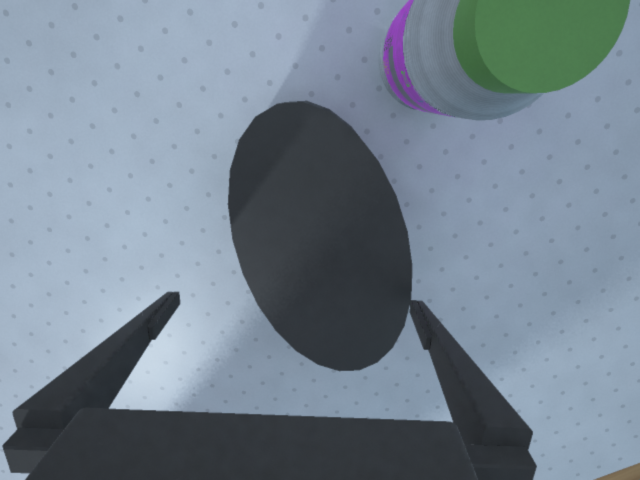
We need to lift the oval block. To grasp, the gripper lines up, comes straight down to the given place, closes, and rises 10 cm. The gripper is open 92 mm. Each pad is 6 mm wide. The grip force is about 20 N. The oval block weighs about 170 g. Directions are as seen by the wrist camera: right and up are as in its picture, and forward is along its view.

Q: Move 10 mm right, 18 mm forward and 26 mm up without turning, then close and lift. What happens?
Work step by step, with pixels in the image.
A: Open fingertips: (216, 233) and (421, 240)
Their height above the table: 9 mm
Way in: clear.
The fingers overlap it by 21 mm from their tips.
Width at the pads: 70 mm
Once gripped, the pads press on it about 15° from head-on.
Weight: about 170 g
Center of mass: (323, 240), 2 mm horizontally from the middle of where it's gripped
The pads can hold that.
Answer: It's held firmly, and lifts cleanly.
